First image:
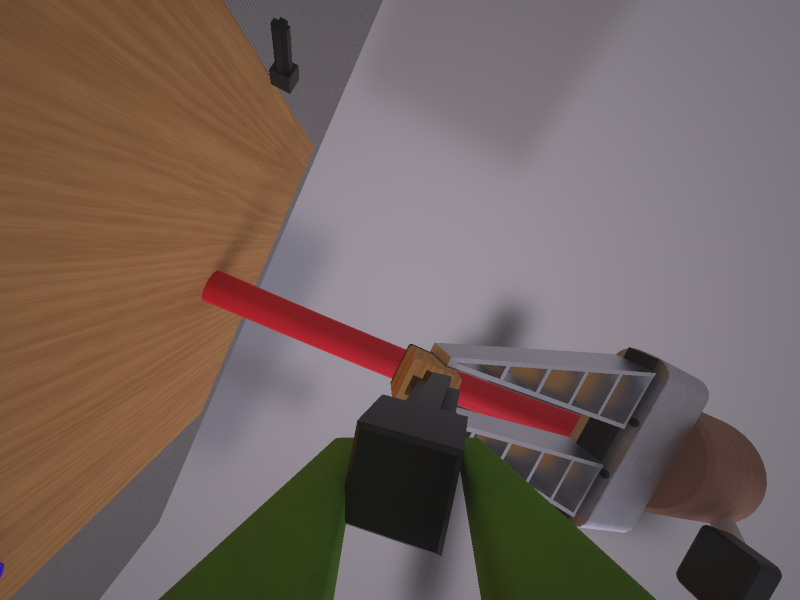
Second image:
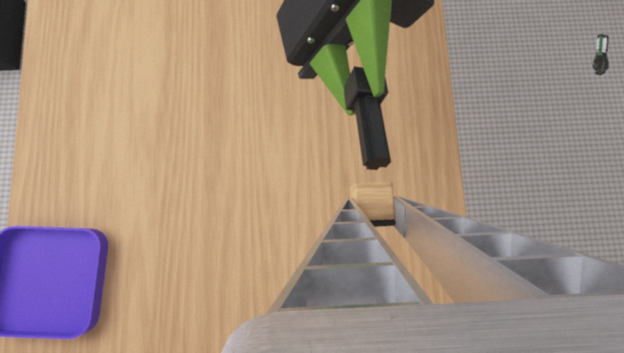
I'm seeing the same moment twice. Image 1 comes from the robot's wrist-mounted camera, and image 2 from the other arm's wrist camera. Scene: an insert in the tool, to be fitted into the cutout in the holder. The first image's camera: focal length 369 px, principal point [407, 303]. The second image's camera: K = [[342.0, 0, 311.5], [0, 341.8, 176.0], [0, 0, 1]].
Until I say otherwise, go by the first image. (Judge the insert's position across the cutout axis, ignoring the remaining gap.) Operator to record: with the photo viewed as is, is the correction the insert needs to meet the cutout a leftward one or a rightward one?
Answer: Leftward
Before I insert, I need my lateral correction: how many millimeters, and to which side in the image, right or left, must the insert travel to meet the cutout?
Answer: 4 mm, left
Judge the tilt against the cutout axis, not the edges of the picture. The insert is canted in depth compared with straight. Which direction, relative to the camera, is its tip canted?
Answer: Away from the camera
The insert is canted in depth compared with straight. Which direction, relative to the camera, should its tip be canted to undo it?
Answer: Toward the camera
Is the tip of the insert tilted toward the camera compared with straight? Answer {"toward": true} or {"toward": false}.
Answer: {"toward": false}
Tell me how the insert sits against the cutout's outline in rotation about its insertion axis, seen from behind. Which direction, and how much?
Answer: Counterclockwise, 14.6 degrees
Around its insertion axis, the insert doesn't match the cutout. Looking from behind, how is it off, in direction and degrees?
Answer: Counter-clockwise by 14.6°
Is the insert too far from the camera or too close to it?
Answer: Too close to the camera, by 3 mm.
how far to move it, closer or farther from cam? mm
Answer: farther, 3 mm
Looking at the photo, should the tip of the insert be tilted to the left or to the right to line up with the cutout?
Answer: To the left.
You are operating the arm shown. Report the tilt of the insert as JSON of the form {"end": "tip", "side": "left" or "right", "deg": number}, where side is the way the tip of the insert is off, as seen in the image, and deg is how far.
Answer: {"end": "tip", "side": "right", "deg": 12.6}
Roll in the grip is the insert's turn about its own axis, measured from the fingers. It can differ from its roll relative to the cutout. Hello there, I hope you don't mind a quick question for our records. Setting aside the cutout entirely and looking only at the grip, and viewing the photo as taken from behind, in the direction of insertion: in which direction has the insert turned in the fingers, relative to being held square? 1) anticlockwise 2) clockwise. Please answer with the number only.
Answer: 2
